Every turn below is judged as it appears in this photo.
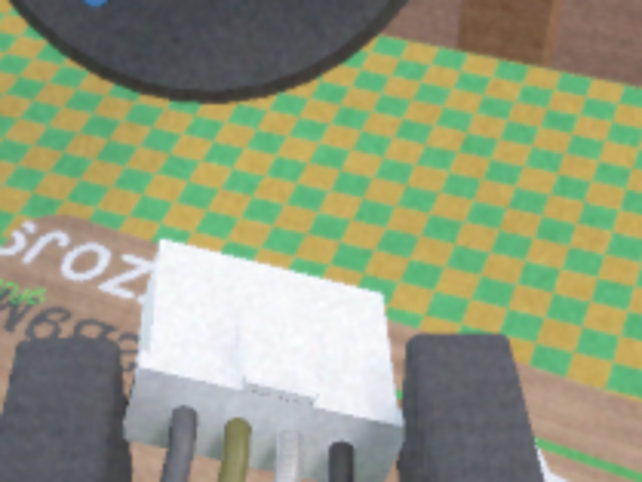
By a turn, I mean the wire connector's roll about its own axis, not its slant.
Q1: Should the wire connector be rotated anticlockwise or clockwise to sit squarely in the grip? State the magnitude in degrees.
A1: anticlockwise, 17 degrees
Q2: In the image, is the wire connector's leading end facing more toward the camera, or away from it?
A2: away
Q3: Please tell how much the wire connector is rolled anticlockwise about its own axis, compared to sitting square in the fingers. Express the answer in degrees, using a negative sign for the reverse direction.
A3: -17
